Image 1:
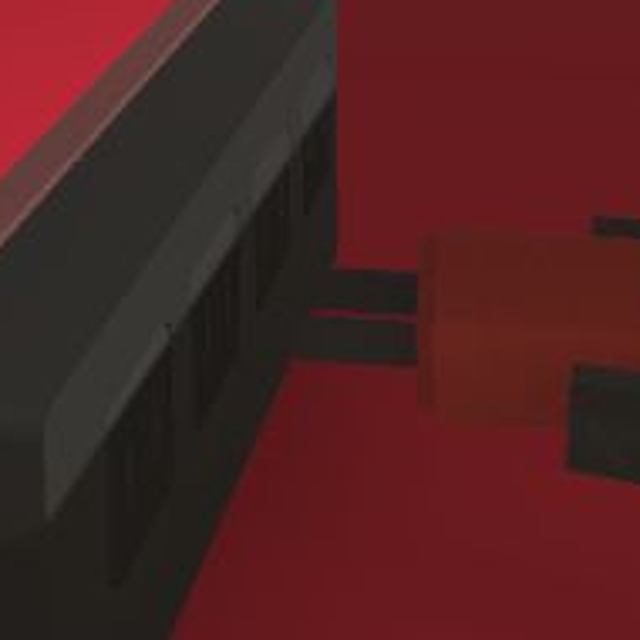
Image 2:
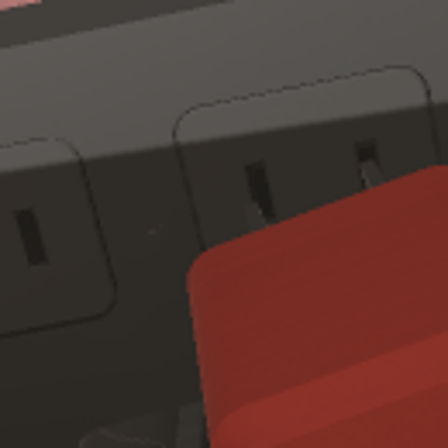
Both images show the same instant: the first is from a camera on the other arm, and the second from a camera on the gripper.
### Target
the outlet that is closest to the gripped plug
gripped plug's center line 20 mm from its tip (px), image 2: (350, 288)
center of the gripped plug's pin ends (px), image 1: (299, 311)
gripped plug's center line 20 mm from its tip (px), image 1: (443, 320)
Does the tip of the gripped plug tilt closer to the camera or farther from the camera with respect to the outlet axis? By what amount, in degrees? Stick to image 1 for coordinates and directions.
4.8° closer
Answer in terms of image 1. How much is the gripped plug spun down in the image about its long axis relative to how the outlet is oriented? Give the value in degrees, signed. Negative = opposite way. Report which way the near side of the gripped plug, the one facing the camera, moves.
+7.6
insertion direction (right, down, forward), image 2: [-0.01, -0.34, 0.94]
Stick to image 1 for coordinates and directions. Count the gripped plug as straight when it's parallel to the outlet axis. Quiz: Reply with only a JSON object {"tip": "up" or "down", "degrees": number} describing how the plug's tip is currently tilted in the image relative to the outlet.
{"tip": "down", "degrees": 2.6}
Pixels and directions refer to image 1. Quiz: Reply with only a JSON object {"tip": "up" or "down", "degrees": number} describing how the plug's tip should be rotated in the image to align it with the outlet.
{"tip": "up", "degrees": 2.6}
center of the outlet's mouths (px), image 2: (315, 182)
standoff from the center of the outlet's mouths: 12.0 mm
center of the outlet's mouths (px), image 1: (216, 315)
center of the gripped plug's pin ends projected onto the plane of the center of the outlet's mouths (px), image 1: (216, 302)
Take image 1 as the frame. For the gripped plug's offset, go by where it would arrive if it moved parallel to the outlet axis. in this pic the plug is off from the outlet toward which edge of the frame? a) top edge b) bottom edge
a
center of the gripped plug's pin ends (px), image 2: (317, 207)
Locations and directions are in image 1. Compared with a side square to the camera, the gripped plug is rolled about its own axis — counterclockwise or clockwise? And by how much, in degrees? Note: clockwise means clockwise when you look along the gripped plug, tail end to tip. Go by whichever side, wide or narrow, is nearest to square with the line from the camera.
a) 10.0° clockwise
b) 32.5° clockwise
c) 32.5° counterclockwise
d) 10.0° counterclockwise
c
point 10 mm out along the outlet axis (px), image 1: (285, 323)
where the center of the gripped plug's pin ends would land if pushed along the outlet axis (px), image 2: (311, 166)
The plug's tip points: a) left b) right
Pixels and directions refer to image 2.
a
